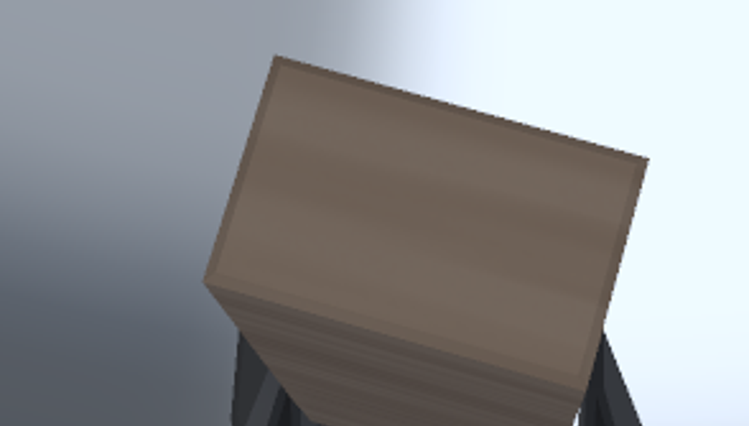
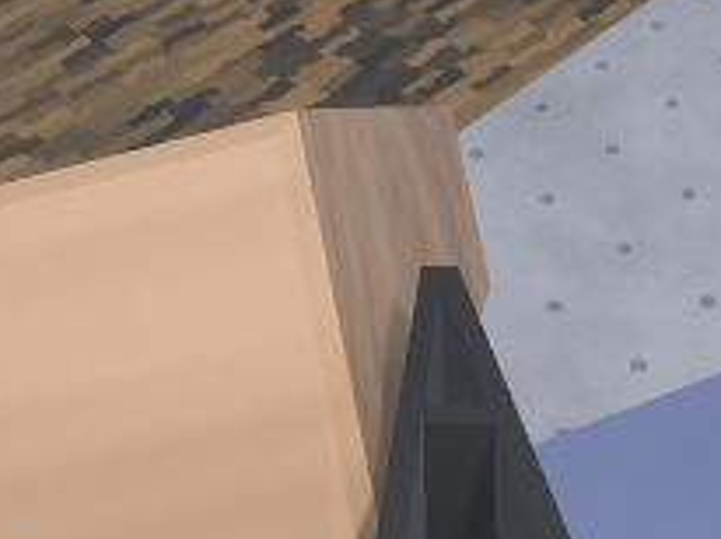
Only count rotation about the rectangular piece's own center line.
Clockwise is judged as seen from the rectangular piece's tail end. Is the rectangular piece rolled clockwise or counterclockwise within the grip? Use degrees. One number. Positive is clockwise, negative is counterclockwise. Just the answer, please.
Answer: -14
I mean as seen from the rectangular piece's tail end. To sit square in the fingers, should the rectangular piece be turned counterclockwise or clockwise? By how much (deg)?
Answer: clockwise, 14 degrees
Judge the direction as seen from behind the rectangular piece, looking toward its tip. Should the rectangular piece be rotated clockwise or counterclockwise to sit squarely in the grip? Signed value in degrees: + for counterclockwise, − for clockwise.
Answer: -14
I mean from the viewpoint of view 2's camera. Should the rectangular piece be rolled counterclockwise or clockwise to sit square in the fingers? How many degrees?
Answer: clockwise, 14 degrees
